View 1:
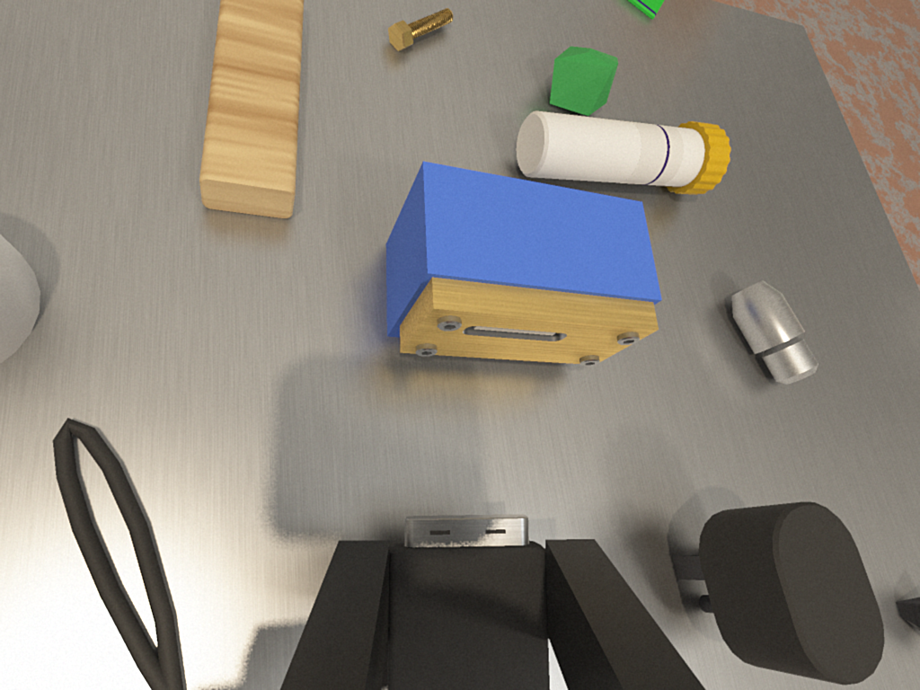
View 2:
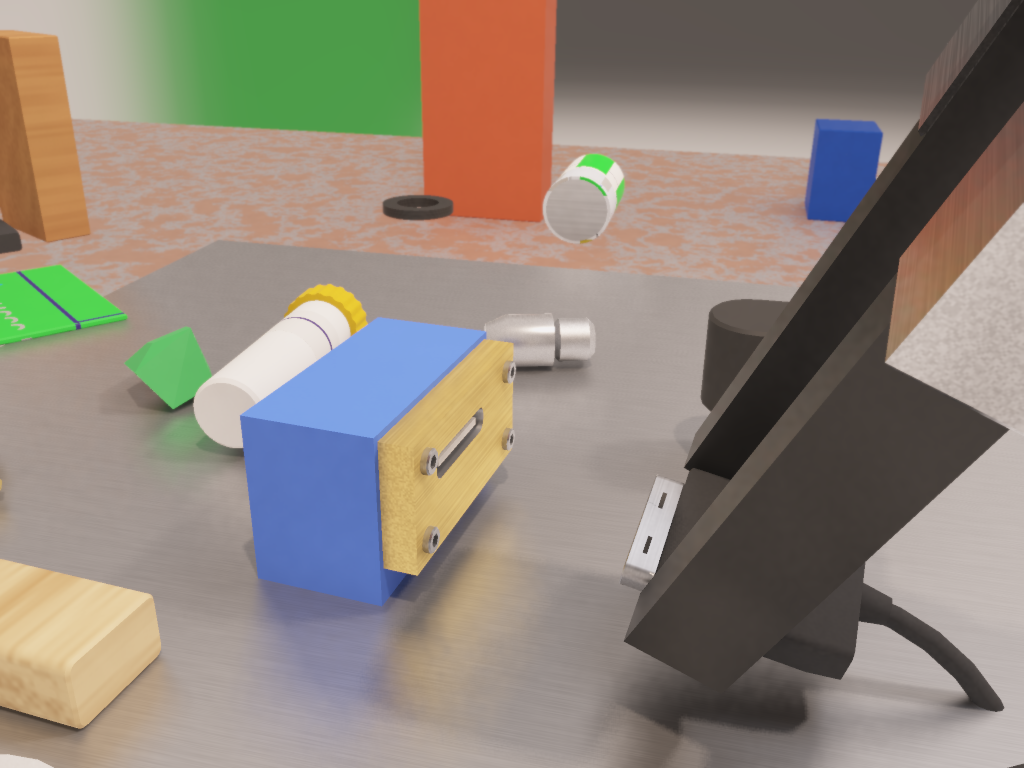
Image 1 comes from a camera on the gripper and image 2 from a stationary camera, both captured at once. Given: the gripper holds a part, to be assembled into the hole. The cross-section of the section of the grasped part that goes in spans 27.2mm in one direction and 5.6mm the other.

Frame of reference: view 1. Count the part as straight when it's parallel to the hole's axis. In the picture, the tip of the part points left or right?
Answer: right
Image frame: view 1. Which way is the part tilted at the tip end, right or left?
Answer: Right
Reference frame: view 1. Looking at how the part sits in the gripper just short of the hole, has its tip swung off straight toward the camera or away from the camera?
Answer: Its tip has swung 10° toward the camera.
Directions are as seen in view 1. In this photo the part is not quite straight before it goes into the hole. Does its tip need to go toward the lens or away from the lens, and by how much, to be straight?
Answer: Away from the lens, 10°
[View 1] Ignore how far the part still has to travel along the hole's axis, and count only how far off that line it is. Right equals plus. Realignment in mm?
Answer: 15 mm
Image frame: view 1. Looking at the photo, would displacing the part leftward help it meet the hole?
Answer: No
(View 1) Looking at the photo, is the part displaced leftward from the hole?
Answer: Yes
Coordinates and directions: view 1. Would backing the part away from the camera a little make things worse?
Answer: No
